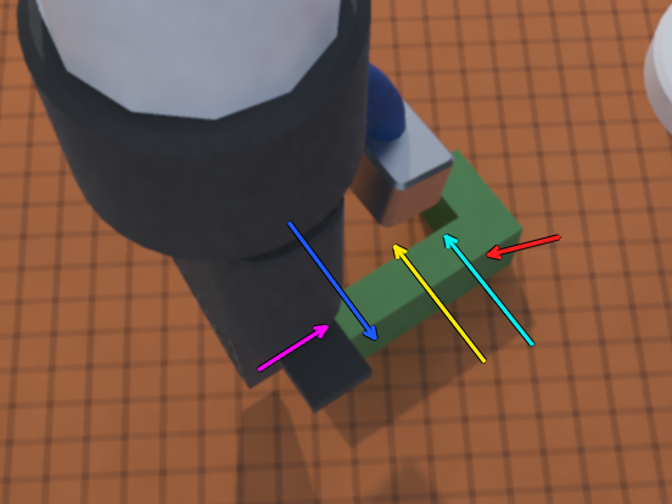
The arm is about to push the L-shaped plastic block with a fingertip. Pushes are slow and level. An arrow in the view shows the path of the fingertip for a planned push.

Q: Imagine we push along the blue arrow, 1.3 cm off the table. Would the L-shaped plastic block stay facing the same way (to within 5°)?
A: No
